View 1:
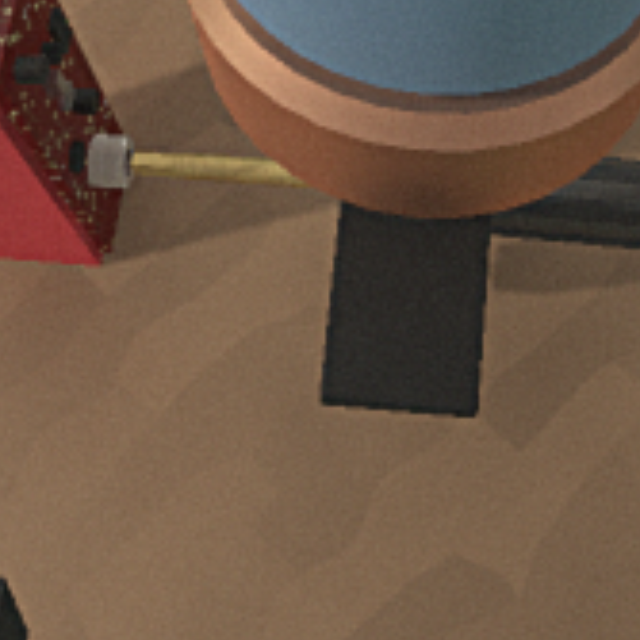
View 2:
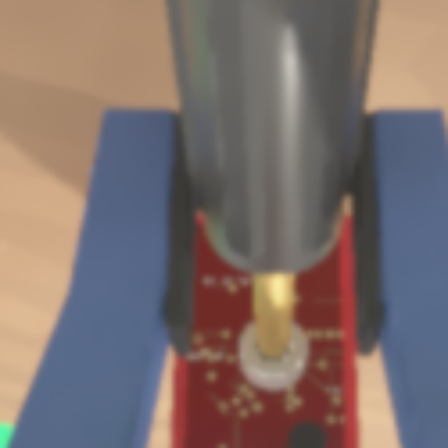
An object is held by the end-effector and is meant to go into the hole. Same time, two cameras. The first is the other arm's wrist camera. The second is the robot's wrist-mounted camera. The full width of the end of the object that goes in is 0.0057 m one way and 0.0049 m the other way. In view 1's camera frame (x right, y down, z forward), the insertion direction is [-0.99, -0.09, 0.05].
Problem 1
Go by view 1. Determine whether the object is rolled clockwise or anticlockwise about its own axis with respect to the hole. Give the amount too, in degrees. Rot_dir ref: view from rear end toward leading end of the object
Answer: Unclear from this view: somewhere between 21° clockwise and 6° anticlockwise. A closer look or another angle would help.
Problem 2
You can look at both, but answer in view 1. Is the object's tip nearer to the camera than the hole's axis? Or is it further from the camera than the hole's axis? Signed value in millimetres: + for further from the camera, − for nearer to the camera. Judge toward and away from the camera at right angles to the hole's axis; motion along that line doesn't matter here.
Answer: 0
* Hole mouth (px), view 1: (128, 162)
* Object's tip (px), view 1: (133, 162)
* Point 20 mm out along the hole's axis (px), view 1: (217, 168)
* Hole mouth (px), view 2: (273, 346)
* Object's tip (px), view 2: (273, 344)
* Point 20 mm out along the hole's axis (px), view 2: (274, 306)
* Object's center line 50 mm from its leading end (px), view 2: (273, 225)
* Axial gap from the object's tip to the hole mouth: 1 mm
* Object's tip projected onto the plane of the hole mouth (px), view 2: (273, 346)
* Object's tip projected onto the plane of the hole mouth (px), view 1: (128, 162)
